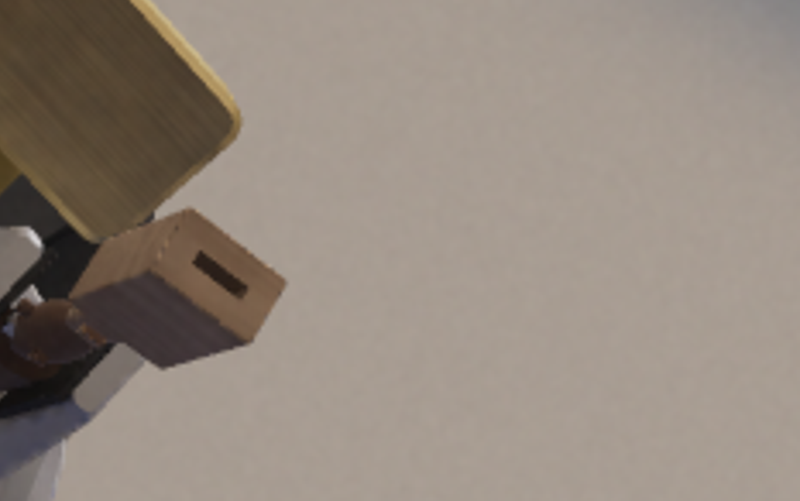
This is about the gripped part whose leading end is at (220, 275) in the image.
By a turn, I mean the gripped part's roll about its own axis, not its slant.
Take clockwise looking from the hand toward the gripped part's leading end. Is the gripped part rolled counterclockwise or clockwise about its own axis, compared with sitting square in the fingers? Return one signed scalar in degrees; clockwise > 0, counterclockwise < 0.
10.6
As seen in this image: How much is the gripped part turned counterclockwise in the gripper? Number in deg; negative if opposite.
10.6
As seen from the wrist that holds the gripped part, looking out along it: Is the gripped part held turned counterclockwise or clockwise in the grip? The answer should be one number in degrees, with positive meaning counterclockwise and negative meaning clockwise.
-10.6
